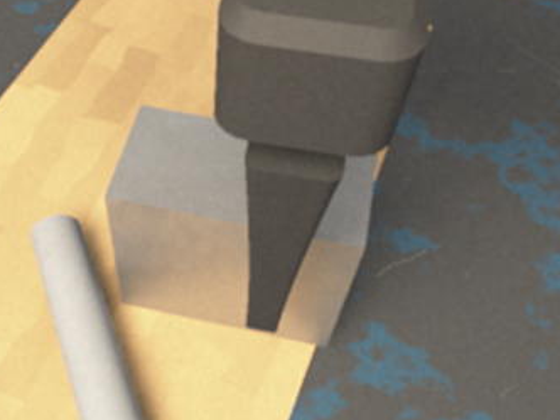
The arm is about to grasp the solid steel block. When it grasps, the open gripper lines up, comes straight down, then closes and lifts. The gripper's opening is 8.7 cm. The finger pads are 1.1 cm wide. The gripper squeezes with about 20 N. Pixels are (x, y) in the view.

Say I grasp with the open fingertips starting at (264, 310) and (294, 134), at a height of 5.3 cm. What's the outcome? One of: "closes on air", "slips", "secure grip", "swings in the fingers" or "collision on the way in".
swings in the fingers
